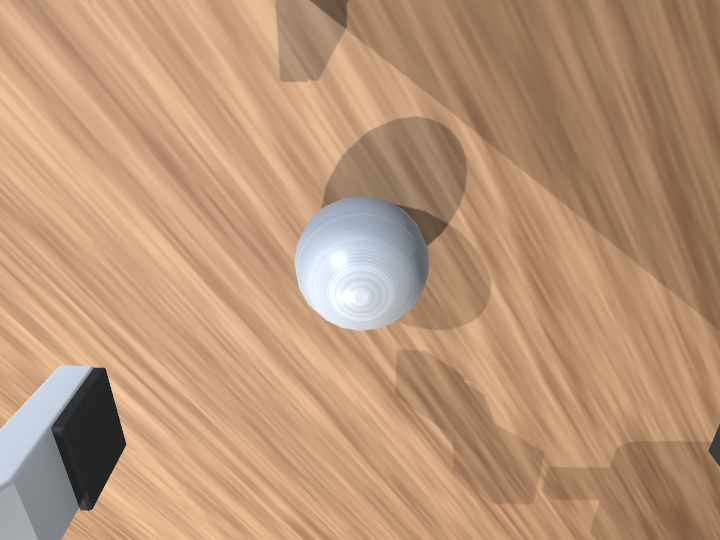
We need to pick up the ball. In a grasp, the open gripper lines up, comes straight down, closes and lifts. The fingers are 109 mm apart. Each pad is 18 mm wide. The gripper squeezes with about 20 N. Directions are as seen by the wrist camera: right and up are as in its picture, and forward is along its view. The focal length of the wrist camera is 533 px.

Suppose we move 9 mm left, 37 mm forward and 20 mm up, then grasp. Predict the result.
It slips out of the fingers as they lift.
